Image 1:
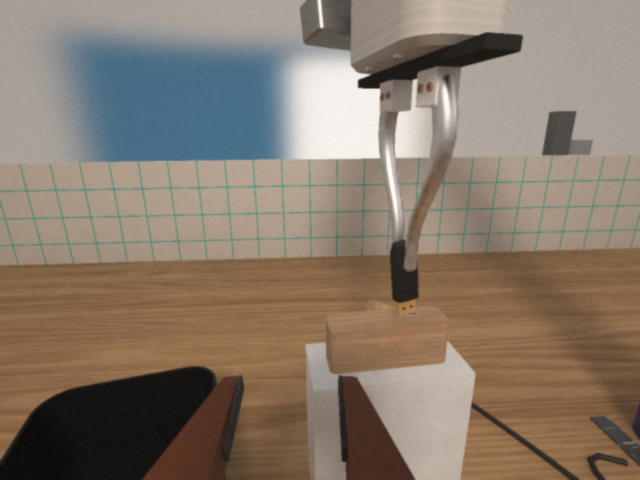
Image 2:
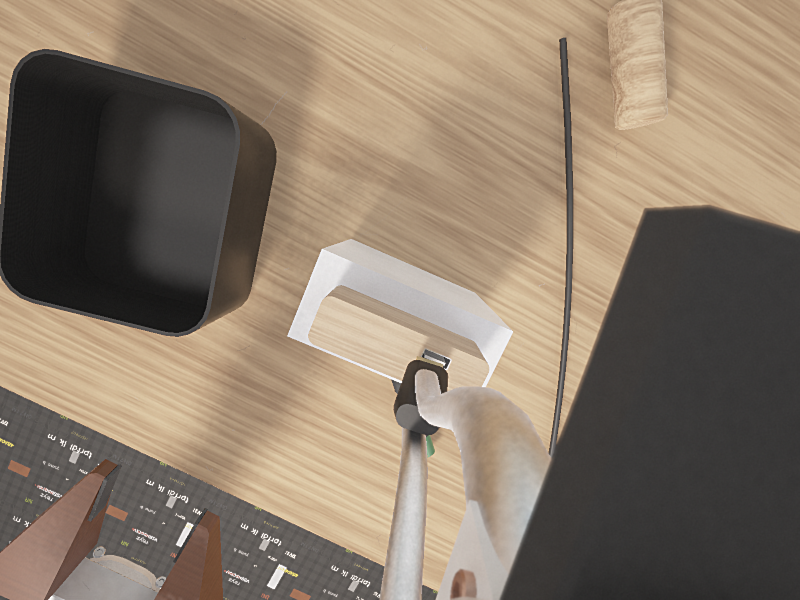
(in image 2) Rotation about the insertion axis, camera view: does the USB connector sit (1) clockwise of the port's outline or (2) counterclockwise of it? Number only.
2
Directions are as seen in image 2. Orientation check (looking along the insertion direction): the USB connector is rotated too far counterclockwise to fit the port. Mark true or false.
True
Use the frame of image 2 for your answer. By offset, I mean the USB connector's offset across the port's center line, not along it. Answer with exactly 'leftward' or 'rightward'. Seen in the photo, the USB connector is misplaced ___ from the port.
leftward
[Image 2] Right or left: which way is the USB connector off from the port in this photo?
It's off to the left.
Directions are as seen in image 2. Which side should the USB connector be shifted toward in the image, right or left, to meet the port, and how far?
Right, 3.5 mm
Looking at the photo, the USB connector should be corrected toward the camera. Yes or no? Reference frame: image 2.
Yes
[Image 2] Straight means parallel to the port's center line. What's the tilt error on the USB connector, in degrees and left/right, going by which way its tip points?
7° right
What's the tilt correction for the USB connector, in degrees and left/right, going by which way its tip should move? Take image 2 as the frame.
7° left
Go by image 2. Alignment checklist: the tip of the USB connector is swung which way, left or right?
right
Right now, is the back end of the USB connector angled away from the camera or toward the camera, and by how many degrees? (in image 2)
Toward the camera, 2 degrees
